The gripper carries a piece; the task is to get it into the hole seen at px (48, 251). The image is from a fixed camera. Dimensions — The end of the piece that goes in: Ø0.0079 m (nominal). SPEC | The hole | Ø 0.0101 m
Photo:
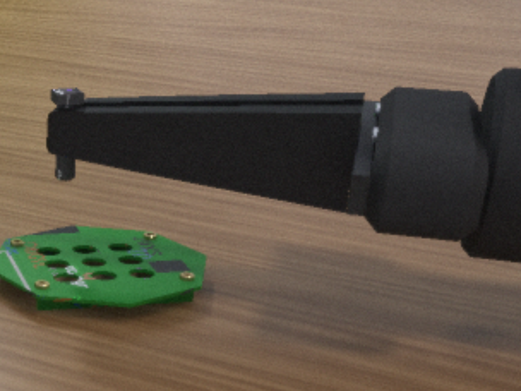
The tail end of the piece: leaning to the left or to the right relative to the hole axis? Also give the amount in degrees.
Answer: Left, 1 degree
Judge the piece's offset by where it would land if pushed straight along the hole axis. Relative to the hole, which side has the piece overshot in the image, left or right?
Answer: Right
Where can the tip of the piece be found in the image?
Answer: (64, 179)
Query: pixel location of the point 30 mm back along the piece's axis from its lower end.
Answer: (67, 104)
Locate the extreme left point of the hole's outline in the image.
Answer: (36, 250)
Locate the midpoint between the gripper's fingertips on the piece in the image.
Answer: (52, 125)
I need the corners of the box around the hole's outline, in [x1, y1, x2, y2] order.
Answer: [36, 247, 60, 255]
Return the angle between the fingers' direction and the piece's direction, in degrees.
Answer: 92 degrees
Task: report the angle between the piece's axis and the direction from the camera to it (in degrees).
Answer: 76 degrees
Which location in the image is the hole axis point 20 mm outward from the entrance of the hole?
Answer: (50, 204)
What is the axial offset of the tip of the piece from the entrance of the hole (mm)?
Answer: 31 mm
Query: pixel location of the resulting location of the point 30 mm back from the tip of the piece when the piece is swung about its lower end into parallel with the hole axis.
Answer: (68, 105)
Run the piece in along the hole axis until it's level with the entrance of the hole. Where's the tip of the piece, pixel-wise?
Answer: (61, 252)
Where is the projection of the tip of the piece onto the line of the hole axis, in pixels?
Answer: (51, 178)
